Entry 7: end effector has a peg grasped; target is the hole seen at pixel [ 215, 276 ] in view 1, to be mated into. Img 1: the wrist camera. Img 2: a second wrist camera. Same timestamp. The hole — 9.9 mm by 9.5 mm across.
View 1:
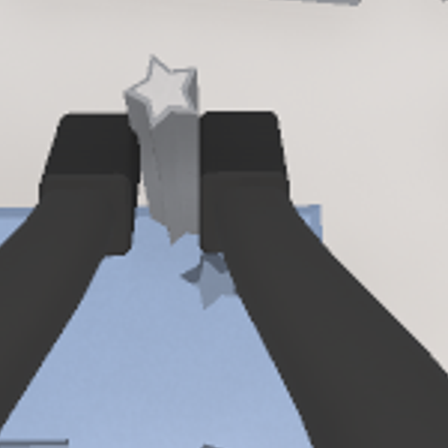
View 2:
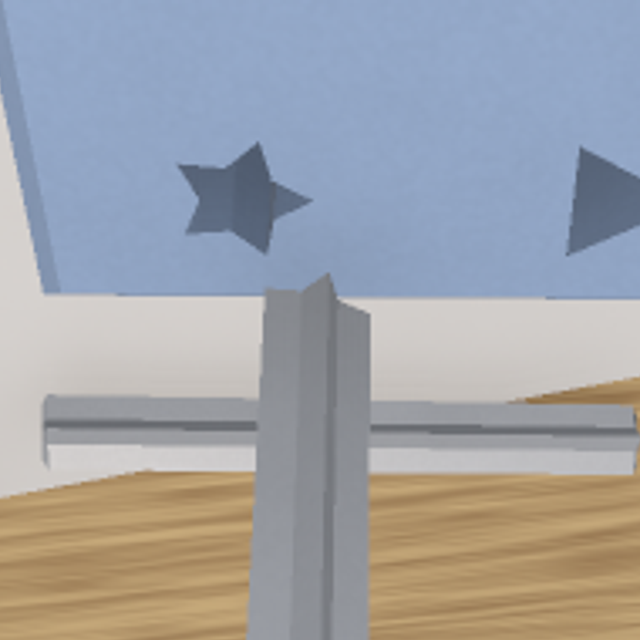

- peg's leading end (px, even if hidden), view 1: (180, 218)
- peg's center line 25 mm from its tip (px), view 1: (175, 180)
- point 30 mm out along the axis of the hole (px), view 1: (215, 237)
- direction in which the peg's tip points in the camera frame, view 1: [-0.01, 0.34, 0.94]
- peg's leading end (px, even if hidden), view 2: (313, 308)
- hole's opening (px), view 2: (240, 200)
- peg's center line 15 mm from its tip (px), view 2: (308, 460)
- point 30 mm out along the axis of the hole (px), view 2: (216, 525)
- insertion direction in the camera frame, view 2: [-0.01, -0.83, 0.55]
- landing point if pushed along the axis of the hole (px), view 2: (313, 286)
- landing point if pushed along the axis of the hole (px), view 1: (180, 222)
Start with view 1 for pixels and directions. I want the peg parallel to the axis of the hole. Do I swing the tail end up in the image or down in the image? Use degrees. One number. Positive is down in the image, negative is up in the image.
0
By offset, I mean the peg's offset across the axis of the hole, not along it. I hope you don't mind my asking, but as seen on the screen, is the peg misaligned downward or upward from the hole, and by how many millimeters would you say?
Upward, 7.8 mm
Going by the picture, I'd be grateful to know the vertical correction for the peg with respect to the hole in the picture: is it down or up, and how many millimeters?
Down, 7.8 mm
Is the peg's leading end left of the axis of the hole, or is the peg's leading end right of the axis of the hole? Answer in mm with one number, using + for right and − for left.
-5.1
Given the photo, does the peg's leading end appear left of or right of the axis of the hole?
left
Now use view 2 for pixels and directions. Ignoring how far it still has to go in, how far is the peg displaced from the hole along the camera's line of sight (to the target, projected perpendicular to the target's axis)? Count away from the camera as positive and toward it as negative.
+7.4 mm
